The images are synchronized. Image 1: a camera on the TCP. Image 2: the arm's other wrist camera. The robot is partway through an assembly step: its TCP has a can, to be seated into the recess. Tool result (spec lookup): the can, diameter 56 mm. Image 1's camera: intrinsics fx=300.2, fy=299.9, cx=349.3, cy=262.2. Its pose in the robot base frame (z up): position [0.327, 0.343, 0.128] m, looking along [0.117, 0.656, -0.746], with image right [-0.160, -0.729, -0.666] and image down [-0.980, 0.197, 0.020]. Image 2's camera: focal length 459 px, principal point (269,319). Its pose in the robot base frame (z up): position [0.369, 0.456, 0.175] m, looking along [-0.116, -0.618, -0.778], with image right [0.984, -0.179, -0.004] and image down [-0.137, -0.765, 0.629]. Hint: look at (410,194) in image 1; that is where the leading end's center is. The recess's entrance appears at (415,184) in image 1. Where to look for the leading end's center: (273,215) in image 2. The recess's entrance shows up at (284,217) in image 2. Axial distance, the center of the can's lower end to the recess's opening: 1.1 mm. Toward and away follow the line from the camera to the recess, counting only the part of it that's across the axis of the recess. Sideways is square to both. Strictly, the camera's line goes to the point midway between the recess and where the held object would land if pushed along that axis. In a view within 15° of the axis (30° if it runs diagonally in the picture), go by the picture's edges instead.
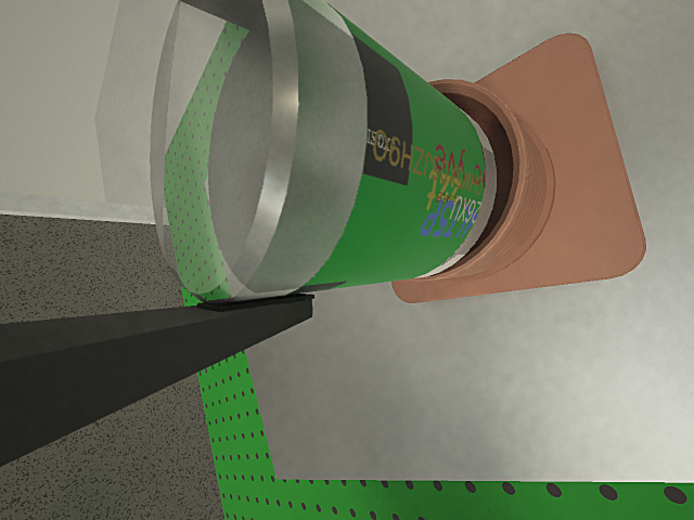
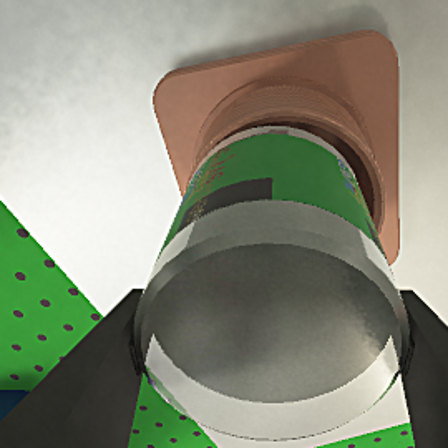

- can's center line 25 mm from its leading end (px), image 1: (361,183)
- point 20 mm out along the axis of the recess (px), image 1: (380,171)
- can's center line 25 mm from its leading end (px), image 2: (272,253)
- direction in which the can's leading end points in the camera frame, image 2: [0.02, -0.60, 0.80]
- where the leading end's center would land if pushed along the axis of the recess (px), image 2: (273,213)
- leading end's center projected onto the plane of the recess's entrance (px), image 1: (412,195)

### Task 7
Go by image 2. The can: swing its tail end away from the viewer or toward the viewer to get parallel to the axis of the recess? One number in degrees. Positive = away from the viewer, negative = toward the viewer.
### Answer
2

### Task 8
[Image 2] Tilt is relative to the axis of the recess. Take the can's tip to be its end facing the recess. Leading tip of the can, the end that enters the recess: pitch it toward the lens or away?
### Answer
Toward the lens

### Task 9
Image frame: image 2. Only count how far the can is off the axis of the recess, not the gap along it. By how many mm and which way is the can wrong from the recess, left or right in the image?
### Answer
3.5 mm left

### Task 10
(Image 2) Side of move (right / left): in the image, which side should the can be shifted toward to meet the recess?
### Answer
Right

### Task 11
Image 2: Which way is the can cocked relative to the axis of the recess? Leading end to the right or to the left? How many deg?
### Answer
1° right

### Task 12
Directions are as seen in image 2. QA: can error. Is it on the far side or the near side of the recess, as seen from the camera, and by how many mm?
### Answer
Near side, 1.4 mm

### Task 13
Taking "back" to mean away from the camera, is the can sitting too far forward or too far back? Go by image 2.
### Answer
too far forward
